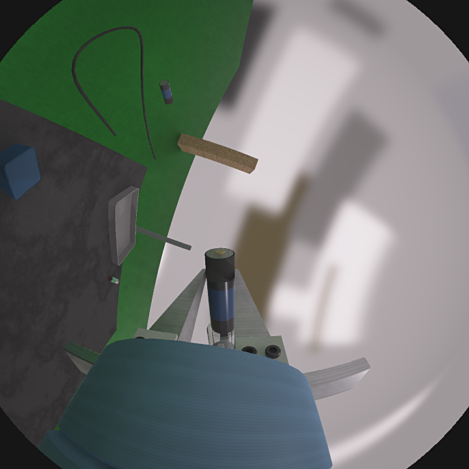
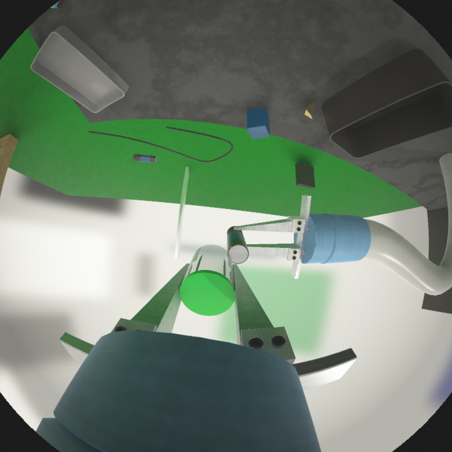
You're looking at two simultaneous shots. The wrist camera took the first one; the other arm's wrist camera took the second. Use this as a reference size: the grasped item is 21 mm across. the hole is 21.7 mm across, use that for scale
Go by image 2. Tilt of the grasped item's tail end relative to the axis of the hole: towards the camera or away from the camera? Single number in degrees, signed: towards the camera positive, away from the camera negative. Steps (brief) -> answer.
Leading end at (238, 254)
50 mm back along its center line: (235, 238)
If it were straight, that would be at (235, 238)
The difference has a component of 0.0 px away from the camera
At about 0.77 px/mm, that's 0.0 / 0.77 = 0.0 mm
Its tail end leans asin(0.0 / 50) = 0° that way
Answer: 0

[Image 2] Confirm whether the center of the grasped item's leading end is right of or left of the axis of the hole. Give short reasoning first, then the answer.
Leading end at (238, 254), hole at (212, 263)
Gap along the axis ≈ 28.2 mm
Pushed straight in, it lands at (240, 268)
Its miss has a component of 28.3 px right
Scale that way ≈ 1.25 px/mm
Offset = 28.3 / 1.25 = 22.6 mm
Answer: Right

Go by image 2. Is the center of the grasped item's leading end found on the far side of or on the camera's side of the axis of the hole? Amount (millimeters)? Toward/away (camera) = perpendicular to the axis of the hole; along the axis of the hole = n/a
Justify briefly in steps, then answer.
Image 2: leading end at (238, 254), hole at (212, 263)
Image 1: leading end at (223, 325), hole at (221, 328)
Let g be the gap along the axis, d the offset away from image 2's camera, and s the offset to the right in image 2
s ≈ 22.6 mm
In image 2 it looks 12.4 mm out along the axis: 0.45 g - 0.88 d + 0.16 s = 12.4
In image 1 it looks 2.7 mm out along the axis: 0.69 g - 0.1 d - 0.72 s = 2.7
Solving: g = 28.1 mm, d = 4.4 mm
Answer: Far side, 4.4 mm
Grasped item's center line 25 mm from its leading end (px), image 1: (221, 304)
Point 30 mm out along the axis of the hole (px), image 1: (220, 308)
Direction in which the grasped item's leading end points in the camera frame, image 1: [0.00, 0.96, 0.29]
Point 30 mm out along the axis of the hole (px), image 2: (214, 249)
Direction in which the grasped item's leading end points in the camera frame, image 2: [0.00, 0.25, -0.97]
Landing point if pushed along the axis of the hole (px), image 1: (224, 344)
